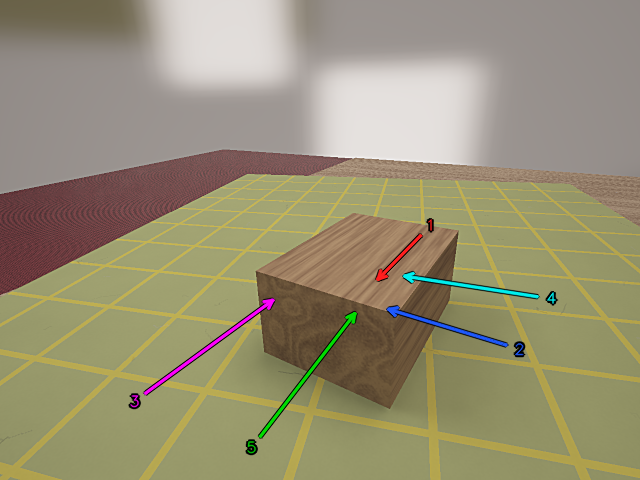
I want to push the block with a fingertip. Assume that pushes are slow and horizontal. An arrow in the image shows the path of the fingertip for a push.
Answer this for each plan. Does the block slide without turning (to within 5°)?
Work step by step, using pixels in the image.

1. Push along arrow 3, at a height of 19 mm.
Center of mass: [367, 287]
Path: [145, 393] to [272, 300]
Looking along the push, its line passes 24 mm left of the center of mass.
Pushing on the left turns it clockwise.
Answer: No
